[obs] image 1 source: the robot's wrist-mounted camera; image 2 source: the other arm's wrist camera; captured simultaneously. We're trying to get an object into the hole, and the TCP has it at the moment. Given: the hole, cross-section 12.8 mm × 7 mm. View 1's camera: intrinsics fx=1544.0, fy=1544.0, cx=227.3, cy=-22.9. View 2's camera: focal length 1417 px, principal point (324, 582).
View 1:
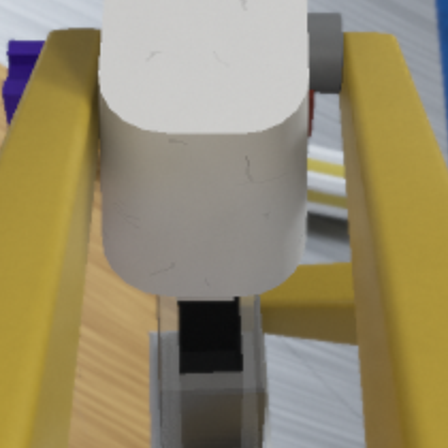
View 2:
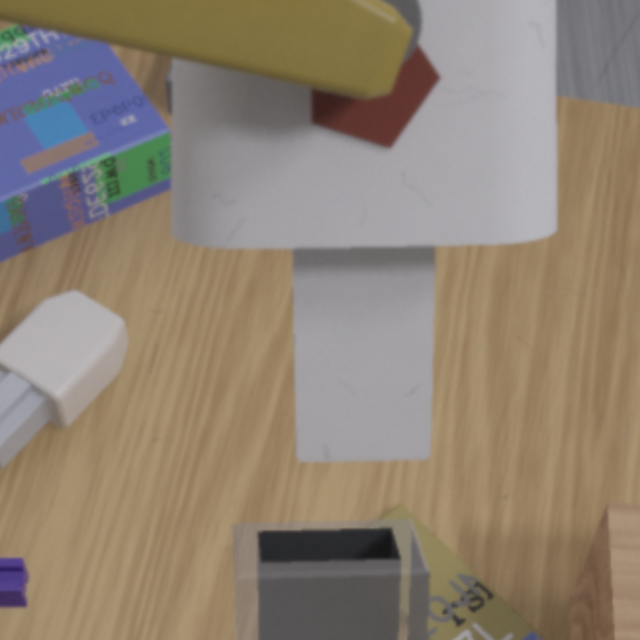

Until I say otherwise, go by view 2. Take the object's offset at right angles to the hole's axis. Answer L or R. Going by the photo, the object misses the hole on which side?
R
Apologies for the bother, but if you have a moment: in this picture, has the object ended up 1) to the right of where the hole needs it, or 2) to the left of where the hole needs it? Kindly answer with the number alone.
1
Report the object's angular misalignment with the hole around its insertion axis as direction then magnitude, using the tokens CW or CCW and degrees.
CW 3
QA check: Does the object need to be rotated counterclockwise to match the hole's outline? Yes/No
Yes
